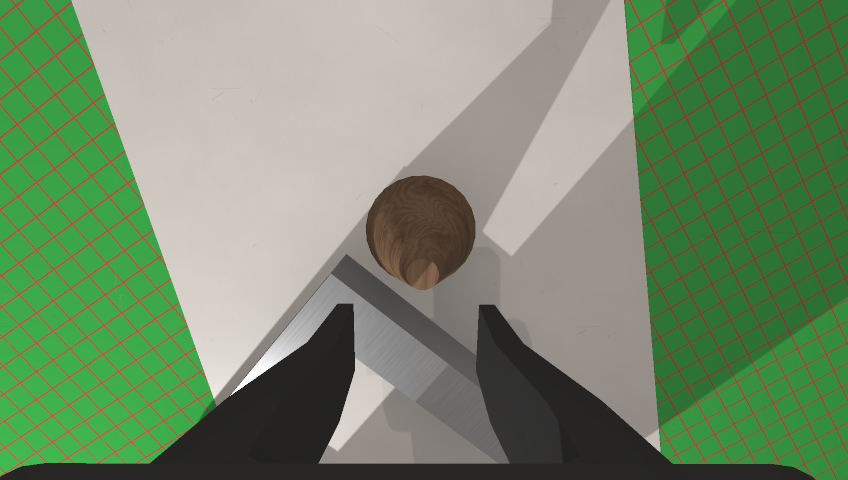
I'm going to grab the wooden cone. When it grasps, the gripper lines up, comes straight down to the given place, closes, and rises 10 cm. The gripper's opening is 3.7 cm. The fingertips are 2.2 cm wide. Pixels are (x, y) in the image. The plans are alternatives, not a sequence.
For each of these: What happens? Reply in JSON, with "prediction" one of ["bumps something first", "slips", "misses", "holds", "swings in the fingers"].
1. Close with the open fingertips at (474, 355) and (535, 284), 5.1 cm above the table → {"prediction": "misses"}
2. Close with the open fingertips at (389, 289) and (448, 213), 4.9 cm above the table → {"prediction": "holds"}
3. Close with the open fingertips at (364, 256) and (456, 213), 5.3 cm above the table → {"prediction": "holds"}
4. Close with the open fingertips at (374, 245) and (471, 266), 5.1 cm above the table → {"prediction": "holds"}
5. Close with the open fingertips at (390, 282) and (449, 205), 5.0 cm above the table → {"prediction": "holds"}
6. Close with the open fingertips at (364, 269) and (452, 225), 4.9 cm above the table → {"prediction": "holds"}
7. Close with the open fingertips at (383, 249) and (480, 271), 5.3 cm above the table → {"prediction": "holds"}
